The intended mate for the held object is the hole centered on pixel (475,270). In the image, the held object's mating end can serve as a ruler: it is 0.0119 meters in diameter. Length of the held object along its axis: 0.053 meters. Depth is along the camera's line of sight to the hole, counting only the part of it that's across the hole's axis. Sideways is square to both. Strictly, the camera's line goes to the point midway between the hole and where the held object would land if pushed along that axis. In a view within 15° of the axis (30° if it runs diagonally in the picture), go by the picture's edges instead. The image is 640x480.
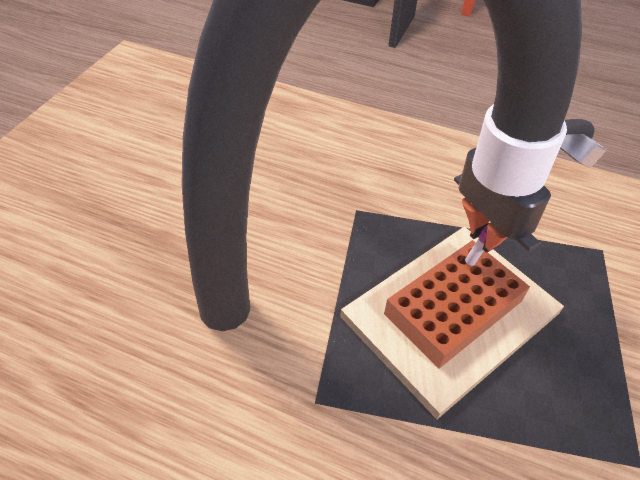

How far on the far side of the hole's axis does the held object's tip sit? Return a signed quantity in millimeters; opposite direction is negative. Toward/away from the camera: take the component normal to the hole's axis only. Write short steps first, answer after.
Tip at [469, 261], hole at [475, 270]
Gap along the axis ≈ 6.8 mm
Pushed straight in, it lands at [468, 265]
Its miss has a component of 1.7 px to the far side
Scale that way ≈ 0.66 px/mm
Offset = 1.7 / 0.66 = 2.6 mm
Final answer: +2.6

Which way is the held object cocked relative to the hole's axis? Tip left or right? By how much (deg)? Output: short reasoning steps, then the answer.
Tip at [469, 261]
30 mm back along its center line: [481, 244]
If it were straight, that would be at [476, 245]
The difference has a component of 4.0 px right
At about 0.94 px/mm, that's 4.0 / 0.94 = 4.3 mm
Its top leans asin(4.3 / 30) = 8° that way, so its tip points left
Final answer: left, 8°

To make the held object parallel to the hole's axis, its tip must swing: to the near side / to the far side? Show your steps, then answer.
If it were straight, the held object would be seen about 41° from end-on
It's seen about 48° from end-on
Its top leans 48 - 41 = 7° to the far side, so its tip points to the near side
Final answer: far side

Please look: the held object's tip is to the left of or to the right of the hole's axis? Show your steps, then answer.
Tip at [469, 261], hole at [475, 270]
Gap along the axis ≈ 6.8 mm
Pushed straight in, it lands at [468, 265]
Its miss has a component of 8.4 px left
Scale that way ≈ 0.9 px/mm
Offset = 8.4 / 0.9 = 9.3 mm
Final answer: left

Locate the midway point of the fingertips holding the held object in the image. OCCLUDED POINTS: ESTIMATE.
[484, 241]

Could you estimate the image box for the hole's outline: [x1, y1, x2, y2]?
[469, 265, 481, 274]

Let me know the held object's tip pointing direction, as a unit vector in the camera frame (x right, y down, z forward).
[-0.21, 0.65, 0.73]

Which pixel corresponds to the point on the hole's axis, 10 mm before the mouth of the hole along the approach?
[477, 264]

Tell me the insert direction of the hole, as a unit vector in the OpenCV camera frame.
[-0.03, 0.64, 0.77]
